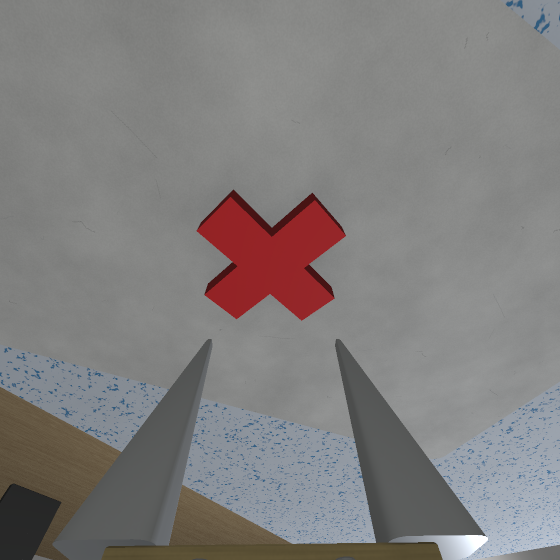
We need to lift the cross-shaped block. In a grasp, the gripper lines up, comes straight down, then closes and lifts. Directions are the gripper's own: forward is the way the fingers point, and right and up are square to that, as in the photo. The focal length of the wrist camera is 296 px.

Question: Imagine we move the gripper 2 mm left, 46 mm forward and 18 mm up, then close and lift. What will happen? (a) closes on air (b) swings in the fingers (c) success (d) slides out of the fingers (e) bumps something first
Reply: c
